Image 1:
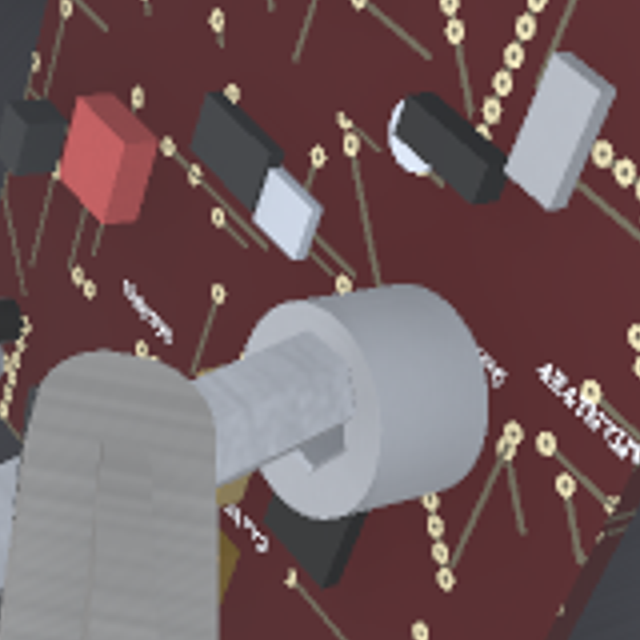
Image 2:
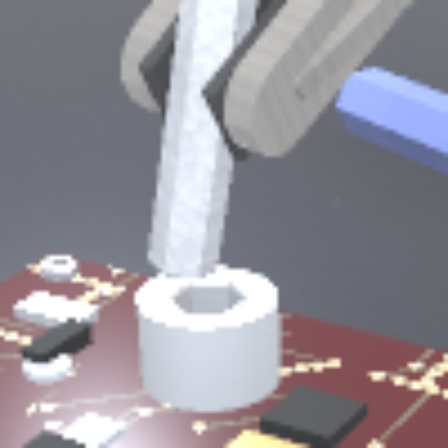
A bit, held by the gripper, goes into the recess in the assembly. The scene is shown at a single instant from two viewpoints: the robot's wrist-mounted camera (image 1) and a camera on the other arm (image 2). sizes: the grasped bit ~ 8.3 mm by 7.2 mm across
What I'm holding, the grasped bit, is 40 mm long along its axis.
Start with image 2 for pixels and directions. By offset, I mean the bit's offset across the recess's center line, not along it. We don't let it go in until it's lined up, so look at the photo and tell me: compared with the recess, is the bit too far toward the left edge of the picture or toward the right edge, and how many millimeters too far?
Toward the left edge, 3 mm
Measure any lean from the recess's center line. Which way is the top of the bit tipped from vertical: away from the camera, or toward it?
away
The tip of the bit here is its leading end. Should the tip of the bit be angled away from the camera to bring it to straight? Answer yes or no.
yes
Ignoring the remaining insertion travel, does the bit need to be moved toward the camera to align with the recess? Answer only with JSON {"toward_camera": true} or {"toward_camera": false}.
{"toward_camera": true}
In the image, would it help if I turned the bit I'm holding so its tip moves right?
Yes
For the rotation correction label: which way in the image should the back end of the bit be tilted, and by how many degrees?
Left, 10.3°
